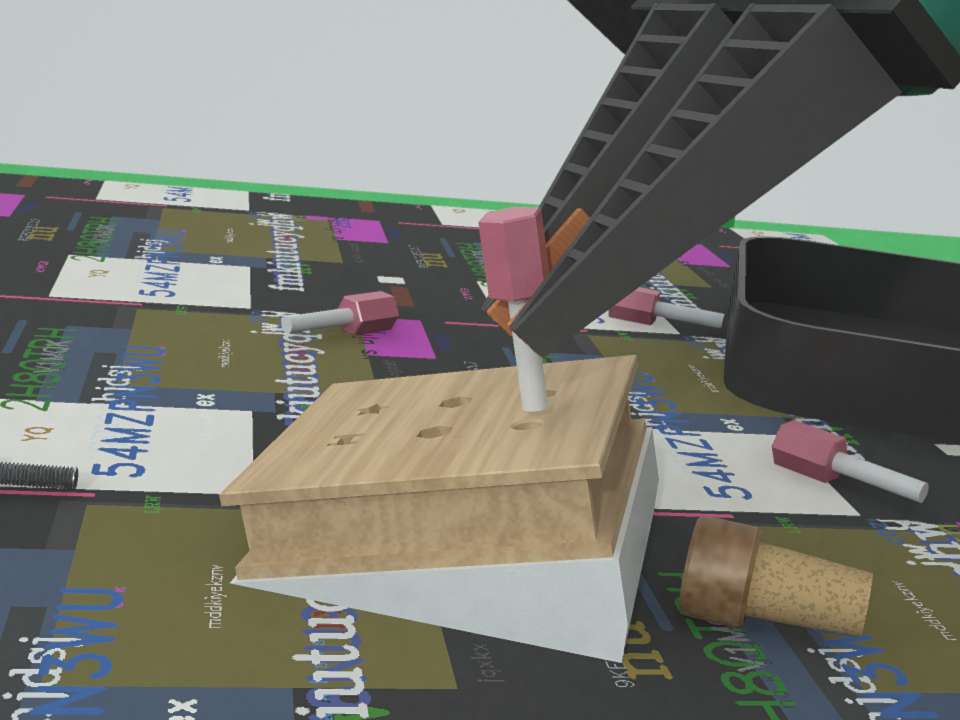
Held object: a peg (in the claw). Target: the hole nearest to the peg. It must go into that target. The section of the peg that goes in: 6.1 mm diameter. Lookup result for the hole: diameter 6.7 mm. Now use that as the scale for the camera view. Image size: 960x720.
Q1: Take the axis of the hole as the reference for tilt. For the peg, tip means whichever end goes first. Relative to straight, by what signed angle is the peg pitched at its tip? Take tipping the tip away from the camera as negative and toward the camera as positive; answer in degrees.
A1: -3°
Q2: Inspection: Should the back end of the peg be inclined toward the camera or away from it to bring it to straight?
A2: The back end should be inclined 3° away from the camera.
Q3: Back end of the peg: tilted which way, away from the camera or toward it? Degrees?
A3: Toward the camera, 3°
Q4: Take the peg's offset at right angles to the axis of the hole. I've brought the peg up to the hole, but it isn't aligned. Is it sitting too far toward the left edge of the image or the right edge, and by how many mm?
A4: The right edge, 3 mm
